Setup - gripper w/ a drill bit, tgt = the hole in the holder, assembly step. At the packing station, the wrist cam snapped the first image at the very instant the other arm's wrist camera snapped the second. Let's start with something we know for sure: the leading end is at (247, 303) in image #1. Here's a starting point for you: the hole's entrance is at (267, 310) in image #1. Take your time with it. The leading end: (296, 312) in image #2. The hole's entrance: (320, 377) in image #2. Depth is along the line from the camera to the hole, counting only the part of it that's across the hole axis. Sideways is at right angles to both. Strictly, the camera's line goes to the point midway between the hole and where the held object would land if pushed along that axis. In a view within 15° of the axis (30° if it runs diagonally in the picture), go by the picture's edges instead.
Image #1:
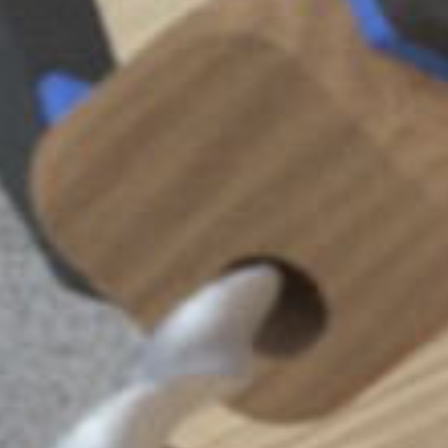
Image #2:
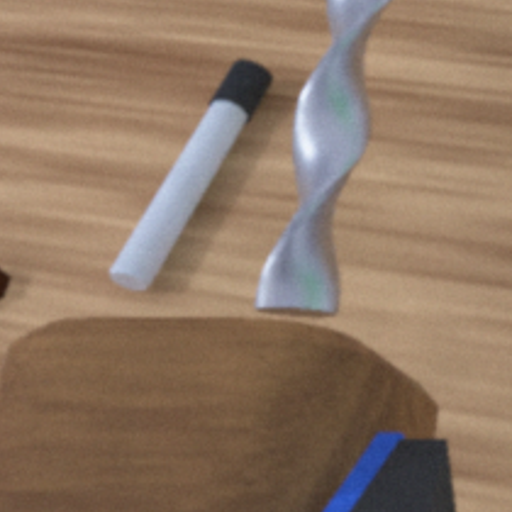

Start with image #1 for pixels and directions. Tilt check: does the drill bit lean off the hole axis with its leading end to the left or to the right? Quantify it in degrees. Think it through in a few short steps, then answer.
Leading end at (247, 303)
20 mm back along its center line: (141, 433)
If it were straight, that would be at (141, 433)
The difference has a component of 0.0 px to the right
At about 16.03 px/mm, that's 0.0 / 16.03 = 0.0 mm
Its rear end leans asin(0.0 / 20) = 0° that way
So: 0°
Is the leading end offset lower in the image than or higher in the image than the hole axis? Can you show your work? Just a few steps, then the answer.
Leading end at (247, 303), hole at (267, 310)
Gap along the axis ≈ 5.4 mm
Pushed straight in, it lands at (271, 273)
Its miss has a component of 37.5 px toward the top of the picture
Scale that way ≈ 12.24 px/mm
Offset = 37.5 / 12.24 = 3.1 mm
So: Higher
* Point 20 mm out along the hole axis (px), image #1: (169, 435)
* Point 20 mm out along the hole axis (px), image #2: (358, 174)
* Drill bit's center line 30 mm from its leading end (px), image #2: (353, 26)
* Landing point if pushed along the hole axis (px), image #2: (284, 371)
